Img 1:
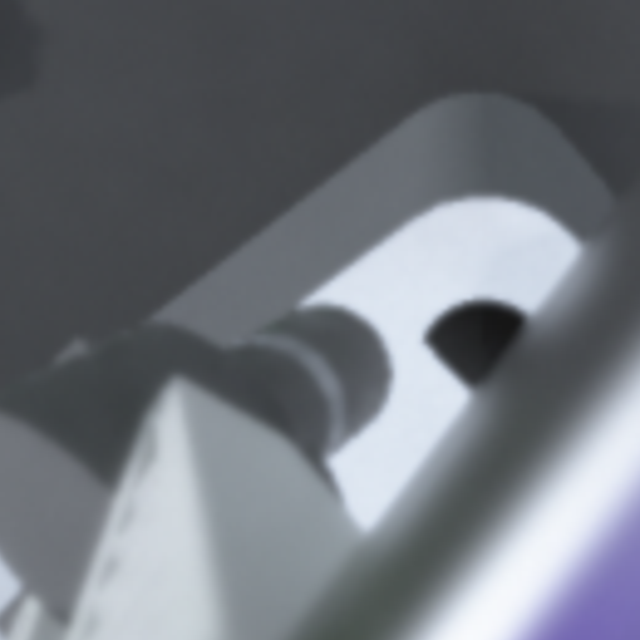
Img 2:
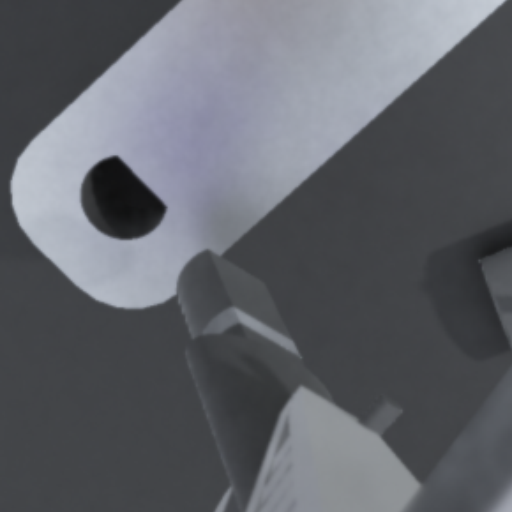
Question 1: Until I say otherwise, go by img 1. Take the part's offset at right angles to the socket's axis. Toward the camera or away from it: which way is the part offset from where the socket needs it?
Toward

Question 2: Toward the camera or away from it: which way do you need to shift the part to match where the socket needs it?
Away

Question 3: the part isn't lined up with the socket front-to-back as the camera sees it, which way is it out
forward, toward the camera

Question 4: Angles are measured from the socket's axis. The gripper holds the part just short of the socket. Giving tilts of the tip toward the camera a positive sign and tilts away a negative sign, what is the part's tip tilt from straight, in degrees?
-17°

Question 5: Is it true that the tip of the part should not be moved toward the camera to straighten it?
No

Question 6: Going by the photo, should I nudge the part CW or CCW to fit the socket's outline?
Nudge it 9° CW.

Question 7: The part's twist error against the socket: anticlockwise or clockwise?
The twist error is anticlockwise.

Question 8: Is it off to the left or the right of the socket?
left

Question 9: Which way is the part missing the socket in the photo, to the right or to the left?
It's missing it to the left.

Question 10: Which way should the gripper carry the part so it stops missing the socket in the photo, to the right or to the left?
It should carry it to the right.

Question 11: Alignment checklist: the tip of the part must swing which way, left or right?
left
